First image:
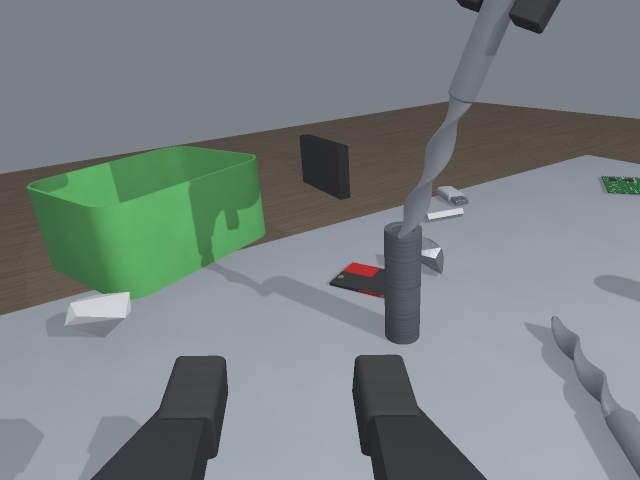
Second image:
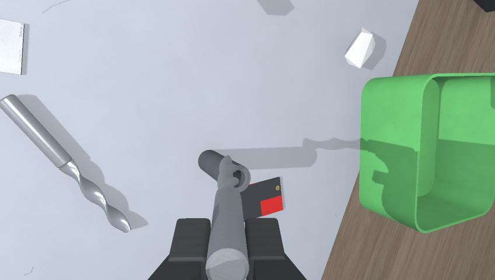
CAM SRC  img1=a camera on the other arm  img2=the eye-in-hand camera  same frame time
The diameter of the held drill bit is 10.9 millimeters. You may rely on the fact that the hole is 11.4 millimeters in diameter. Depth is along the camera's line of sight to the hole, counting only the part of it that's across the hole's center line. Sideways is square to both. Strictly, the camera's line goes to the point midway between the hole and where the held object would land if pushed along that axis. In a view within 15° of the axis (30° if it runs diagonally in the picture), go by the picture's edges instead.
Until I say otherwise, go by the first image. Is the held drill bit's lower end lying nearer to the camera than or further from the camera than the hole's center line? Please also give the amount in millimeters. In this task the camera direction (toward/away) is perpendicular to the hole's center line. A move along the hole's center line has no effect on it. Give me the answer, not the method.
14 mm nearer
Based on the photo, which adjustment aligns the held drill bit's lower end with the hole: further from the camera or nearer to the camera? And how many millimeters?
14 mm further
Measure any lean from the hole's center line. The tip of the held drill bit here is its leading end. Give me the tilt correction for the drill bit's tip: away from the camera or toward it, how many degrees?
Toward the camera, 10°
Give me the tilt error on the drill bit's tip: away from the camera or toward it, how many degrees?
Away from the camera, 10°
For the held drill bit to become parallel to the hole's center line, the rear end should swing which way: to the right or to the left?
Left
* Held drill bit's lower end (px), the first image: (404, 234)
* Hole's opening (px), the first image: (402, 228)
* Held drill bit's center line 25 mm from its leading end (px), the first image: (423, 188)
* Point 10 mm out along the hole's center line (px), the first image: (403, 209)
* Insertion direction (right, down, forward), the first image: [0.07, 0.91, 0.40]
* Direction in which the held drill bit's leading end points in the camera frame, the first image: [-0.22, 0.78, 0.58]
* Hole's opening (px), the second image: (237, 179)
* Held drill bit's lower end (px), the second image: (228, 163)
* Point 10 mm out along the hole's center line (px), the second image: (243, 182)
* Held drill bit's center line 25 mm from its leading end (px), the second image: (228, 173)
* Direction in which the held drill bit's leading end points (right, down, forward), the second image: [-0.06, -0.15, 0.99]
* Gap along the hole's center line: 3 mm
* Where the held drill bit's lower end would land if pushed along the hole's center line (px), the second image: (226, 162)
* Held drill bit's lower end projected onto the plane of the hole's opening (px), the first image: (404, 239)
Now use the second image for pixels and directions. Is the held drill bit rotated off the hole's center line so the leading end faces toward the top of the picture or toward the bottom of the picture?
Up
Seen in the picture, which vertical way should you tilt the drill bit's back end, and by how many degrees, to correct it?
Up, 12°
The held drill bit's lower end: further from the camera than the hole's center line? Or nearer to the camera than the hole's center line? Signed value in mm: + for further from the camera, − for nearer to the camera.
-13
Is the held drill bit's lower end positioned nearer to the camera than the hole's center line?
Yes
